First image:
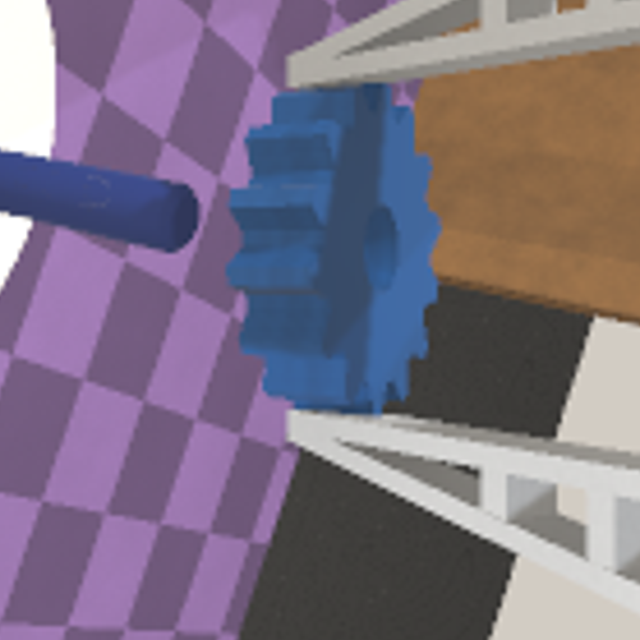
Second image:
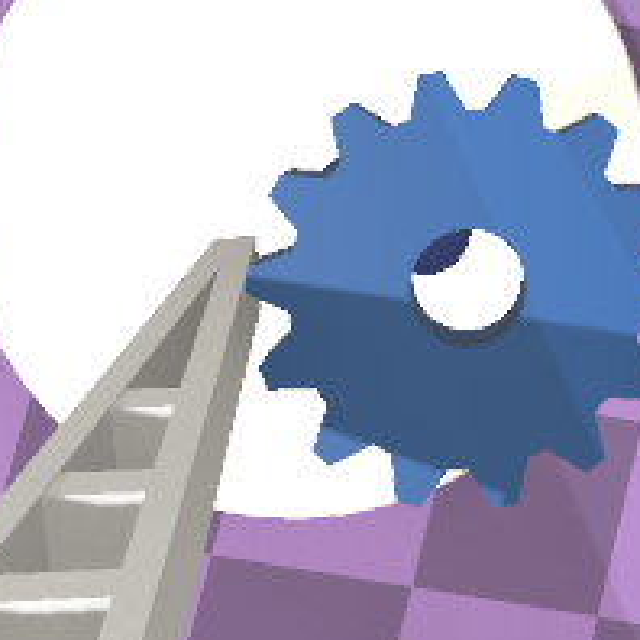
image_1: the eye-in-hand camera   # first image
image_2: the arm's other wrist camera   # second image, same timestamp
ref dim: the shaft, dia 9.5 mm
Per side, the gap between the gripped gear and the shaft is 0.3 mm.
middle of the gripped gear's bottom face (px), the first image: [302, 248]
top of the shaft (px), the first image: [186, 220]
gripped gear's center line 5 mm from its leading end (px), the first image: [344, 248]
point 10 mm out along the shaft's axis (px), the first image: [257, 235]
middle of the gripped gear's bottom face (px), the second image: [467, 274]
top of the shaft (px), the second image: [429, 230]
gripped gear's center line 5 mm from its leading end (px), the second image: [467, 281]
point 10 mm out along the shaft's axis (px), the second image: [449, 241]
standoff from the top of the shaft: 0.0170 m
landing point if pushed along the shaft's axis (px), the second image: [431, 253]
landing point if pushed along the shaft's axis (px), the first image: [176, 221]
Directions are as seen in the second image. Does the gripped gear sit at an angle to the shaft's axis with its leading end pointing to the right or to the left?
right
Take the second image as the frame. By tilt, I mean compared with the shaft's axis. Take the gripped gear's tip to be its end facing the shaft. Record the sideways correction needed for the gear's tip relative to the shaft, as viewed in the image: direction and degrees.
Left, 12°
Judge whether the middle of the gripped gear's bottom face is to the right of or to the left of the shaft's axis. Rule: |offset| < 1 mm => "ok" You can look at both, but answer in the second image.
ok
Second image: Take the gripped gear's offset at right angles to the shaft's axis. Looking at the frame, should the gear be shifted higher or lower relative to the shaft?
Higher
